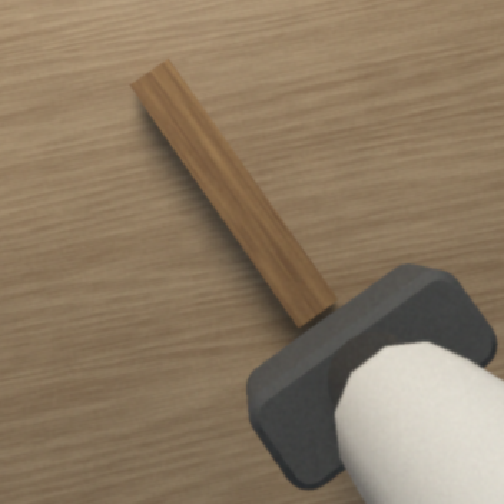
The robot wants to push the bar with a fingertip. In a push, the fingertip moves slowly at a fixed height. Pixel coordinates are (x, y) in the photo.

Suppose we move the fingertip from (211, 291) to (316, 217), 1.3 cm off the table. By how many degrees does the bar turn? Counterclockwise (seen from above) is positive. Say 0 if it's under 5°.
32
